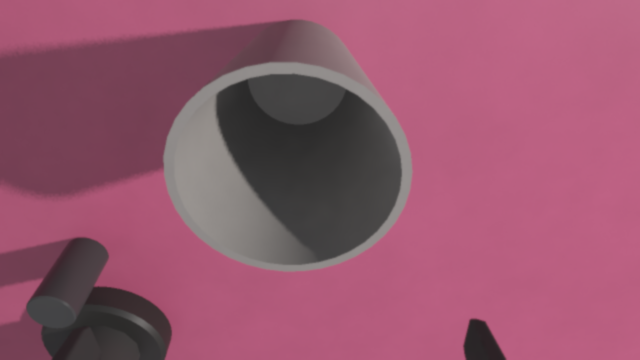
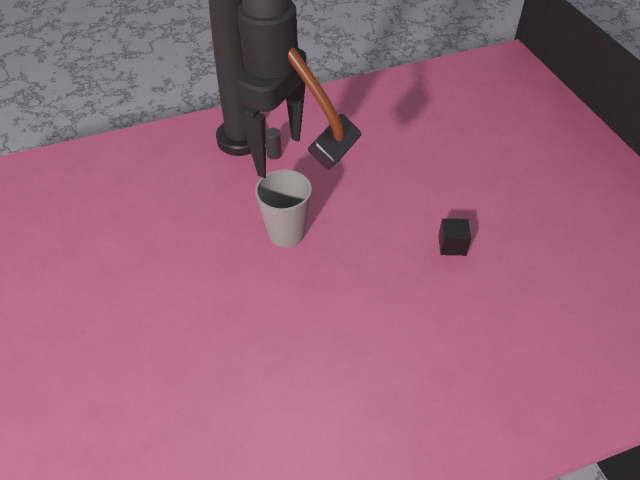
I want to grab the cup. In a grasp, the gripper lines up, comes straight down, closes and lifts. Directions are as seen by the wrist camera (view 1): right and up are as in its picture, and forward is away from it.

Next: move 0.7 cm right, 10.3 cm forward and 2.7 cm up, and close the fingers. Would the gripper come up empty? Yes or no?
Yes

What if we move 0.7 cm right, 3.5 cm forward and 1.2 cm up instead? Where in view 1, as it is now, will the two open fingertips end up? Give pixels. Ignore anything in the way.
(174, 261) and (452, 255)

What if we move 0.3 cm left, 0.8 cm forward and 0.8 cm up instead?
(101, 298) and (444, 291)

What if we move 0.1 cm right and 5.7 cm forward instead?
(176, 284) and (416, 279)
